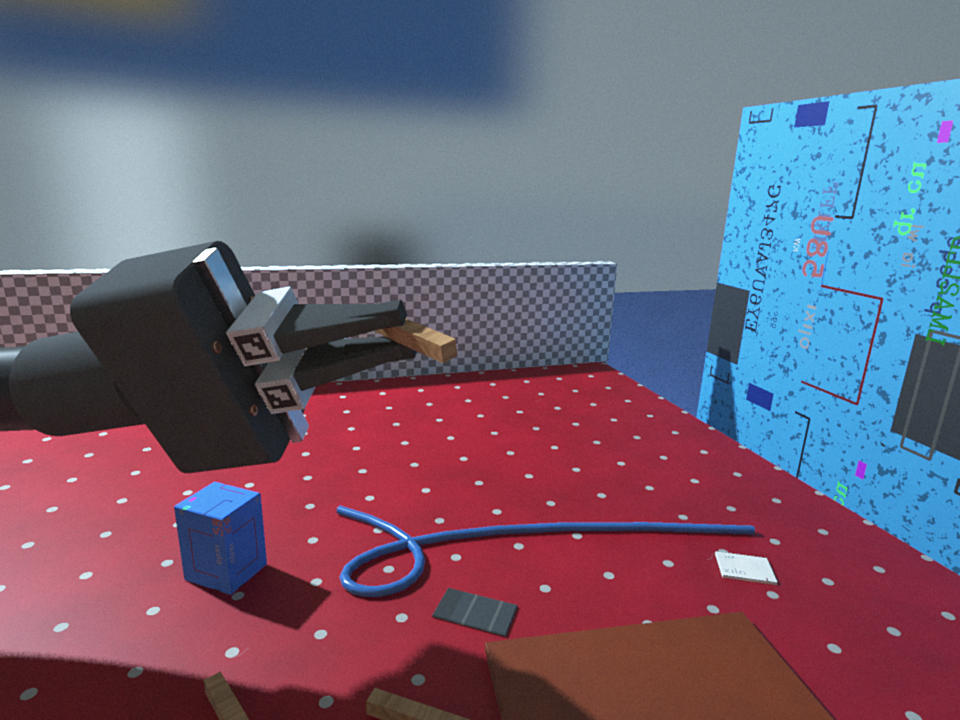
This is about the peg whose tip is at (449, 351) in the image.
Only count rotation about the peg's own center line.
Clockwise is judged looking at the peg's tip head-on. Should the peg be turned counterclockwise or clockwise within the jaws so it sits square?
Counterclockwise
